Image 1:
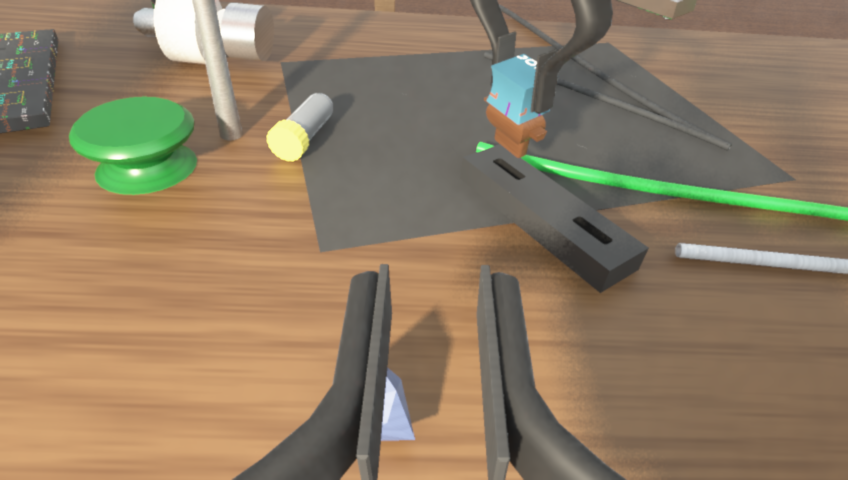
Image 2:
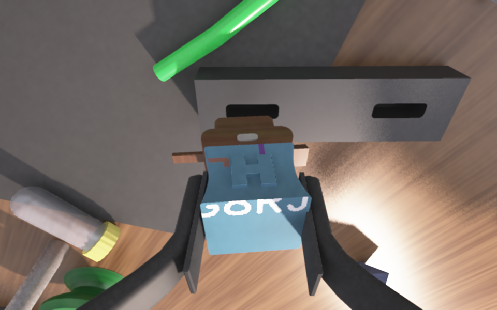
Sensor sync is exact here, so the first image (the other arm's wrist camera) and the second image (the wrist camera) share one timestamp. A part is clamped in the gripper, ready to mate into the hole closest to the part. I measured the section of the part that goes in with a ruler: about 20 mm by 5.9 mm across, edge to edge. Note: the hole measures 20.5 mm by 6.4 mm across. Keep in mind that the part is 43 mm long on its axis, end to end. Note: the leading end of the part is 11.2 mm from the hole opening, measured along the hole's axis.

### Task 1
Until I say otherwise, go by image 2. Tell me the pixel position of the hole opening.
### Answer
[252, 111]
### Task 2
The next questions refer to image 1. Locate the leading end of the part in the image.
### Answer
[509, 146]
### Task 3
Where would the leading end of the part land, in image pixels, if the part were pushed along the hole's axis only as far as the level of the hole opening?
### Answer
[506, 165]
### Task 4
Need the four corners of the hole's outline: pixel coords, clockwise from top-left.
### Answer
[491, 161], [500, 157], [526, 176], [517, 180]
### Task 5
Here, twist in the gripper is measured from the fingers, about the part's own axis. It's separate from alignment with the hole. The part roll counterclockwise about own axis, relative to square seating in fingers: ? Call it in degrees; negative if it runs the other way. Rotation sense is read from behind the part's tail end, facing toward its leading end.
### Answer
0
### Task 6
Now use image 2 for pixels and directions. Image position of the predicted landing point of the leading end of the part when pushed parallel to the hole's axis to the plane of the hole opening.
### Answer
[243, 109]
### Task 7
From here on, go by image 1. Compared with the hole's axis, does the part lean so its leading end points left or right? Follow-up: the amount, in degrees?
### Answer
0 degrees
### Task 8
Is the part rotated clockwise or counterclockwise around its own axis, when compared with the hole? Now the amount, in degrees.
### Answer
0 degrees
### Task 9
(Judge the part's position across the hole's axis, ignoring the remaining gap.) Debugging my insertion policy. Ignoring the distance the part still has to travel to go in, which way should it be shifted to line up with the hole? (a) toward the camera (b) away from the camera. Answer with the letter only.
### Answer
a
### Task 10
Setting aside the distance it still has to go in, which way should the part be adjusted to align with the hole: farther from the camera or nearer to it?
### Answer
Nearer
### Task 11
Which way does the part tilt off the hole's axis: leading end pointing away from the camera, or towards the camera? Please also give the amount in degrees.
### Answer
6 degrees away
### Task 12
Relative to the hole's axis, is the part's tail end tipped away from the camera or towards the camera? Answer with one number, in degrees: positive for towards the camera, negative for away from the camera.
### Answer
6
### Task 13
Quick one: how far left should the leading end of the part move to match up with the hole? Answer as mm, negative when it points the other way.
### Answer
-1.6
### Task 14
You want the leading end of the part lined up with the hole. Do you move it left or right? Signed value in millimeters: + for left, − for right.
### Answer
-1.6
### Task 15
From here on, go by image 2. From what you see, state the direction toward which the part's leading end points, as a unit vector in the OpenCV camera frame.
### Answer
[-0.08, -0.65, 0.75]
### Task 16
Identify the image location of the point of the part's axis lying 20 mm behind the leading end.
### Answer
[248, 161]
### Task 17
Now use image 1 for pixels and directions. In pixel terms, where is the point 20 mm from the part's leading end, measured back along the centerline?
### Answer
[516, 114]
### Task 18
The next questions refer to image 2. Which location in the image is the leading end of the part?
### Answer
[243, 123]
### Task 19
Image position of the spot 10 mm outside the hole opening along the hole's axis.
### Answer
[252, 124]
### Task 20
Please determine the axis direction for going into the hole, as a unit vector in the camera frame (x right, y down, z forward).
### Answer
[-0.01, -0.59, 0.81]
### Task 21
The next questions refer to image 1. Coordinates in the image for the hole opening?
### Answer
[508, 168]
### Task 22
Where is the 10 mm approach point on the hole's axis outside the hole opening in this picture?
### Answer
[512, 152]
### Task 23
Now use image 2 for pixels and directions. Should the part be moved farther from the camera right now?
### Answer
Yes
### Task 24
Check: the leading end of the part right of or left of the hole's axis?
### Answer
left
